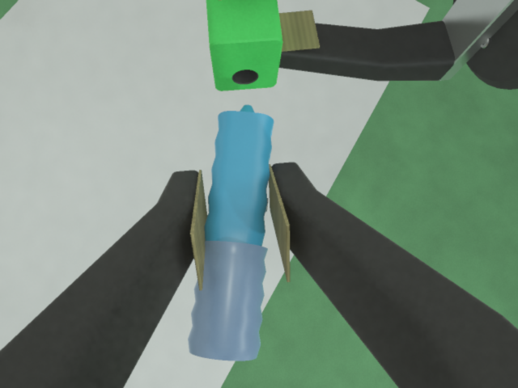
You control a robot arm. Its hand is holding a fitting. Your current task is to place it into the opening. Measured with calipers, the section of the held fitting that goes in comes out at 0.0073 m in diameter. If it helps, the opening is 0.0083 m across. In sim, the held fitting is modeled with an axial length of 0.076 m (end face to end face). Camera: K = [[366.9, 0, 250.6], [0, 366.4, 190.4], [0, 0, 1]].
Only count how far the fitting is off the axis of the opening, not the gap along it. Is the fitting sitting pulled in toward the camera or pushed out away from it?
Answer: Pushed out away from the camera, 1.4 mm.
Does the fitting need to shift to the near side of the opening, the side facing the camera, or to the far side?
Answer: near
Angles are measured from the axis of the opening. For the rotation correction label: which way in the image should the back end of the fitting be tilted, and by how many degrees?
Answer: Right, 10.2°
